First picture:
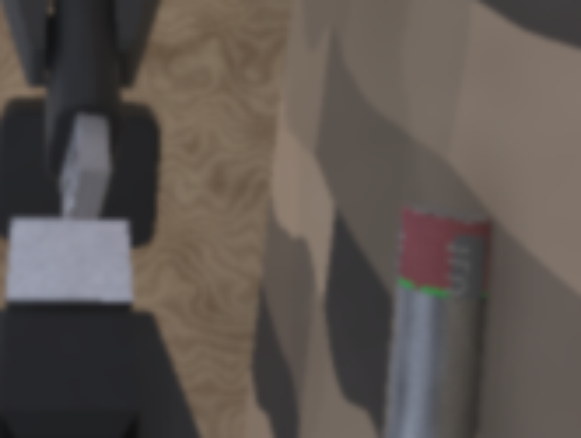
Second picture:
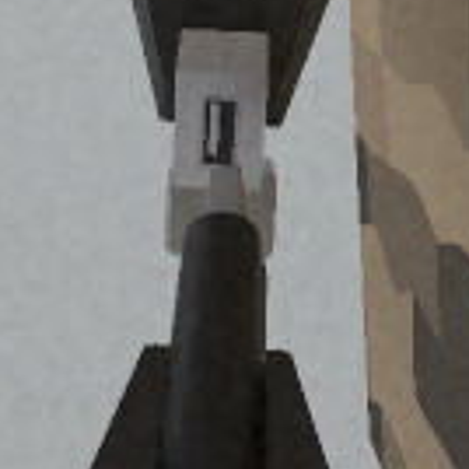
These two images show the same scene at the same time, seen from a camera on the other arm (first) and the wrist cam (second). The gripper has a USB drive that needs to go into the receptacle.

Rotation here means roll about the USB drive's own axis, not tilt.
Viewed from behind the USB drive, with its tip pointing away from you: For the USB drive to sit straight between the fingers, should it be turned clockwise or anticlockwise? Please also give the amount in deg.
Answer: 11° clockwise
